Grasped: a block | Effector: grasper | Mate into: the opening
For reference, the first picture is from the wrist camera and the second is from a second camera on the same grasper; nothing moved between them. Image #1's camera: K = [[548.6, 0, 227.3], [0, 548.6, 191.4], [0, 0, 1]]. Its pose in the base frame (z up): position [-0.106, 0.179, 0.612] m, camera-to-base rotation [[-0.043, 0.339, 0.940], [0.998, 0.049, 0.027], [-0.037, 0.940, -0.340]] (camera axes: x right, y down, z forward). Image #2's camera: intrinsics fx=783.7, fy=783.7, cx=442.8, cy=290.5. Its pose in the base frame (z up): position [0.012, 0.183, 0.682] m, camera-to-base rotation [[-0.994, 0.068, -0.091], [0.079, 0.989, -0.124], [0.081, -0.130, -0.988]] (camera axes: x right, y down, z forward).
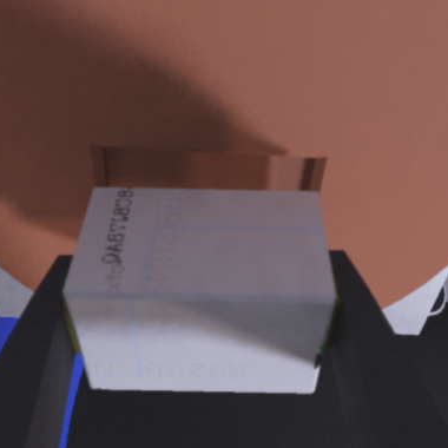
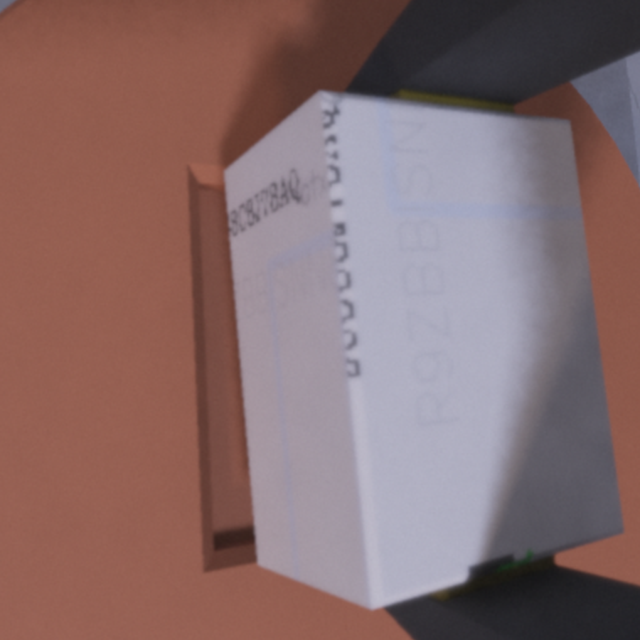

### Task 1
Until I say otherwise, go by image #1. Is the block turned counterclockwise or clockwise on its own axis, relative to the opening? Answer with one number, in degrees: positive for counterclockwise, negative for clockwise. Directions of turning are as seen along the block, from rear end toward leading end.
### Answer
2
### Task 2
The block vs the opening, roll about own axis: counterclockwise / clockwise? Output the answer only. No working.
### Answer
counterclockwise
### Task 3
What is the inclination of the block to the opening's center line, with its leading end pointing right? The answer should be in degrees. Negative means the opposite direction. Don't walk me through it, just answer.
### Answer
0
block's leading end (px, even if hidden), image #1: [207, 239]
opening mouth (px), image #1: [206, 211]
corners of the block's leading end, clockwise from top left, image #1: [99, 187], [313, 191], [298, 283], [116, 279]
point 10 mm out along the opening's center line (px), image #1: [205, 242]
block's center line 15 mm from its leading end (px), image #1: [204, 291]
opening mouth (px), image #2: [327, 355]
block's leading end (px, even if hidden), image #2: [355, 352]
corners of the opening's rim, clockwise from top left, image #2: [203, 179], [414, 196], [438, 512], [218, 553]
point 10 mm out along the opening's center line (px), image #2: [360, 349]
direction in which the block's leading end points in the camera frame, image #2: [-0.55, 0.15, 0.82]
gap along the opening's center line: 8.8 mm
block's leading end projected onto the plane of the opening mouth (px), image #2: [326, 358]
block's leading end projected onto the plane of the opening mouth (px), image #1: [208, 212]
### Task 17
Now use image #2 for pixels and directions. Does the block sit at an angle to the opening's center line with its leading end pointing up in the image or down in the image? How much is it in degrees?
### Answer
0°
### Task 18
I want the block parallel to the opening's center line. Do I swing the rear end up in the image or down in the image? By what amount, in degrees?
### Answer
0°
